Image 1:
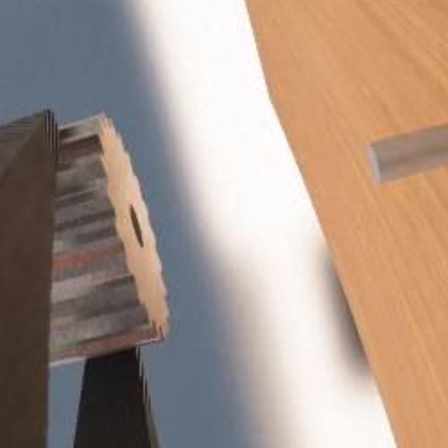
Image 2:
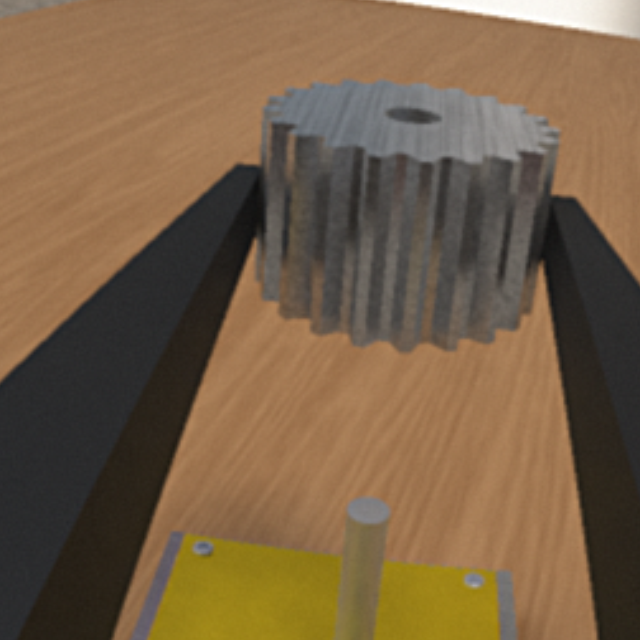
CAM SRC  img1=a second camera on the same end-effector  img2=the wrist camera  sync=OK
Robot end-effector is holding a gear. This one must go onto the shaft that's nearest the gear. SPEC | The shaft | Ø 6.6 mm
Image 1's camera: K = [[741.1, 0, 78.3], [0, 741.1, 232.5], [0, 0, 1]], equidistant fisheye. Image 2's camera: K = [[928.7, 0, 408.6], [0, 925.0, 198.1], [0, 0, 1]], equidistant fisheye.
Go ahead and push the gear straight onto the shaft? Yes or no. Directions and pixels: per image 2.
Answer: Yes. It's lined up and straight, so slide it straight on.
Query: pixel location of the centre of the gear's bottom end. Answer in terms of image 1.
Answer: (136, 225)
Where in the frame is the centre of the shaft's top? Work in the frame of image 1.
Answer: (373, 163)
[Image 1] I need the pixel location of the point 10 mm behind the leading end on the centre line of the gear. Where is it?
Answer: (77, 242)
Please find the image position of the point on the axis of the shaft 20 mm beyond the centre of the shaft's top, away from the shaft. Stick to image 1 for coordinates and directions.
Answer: (251, 195)
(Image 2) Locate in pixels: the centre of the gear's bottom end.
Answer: (394, 283)
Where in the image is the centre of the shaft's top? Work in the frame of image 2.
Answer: (368, 510)
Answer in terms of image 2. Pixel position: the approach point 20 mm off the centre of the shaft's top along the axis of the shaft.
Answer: (381, 402)
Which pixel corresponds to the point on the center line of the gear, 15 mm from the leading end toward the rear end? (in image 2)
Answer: (406, 177)
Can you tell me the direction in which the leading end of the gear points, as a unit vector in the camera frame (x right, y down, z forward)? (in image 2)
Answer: [-0.10, 0.93, 0.34]
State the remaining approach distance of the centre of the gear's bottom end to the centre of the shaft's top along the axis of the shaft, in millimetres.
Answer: 38.9 mm
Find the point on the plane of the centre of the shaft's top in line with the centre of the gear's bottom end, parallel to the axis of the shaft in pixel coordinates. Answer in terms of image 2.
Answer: (368, 509)
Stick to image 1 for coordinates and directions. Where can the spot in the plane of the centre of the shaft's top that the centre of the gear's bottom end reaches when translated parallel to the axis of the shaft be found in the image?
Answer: (373, 163)
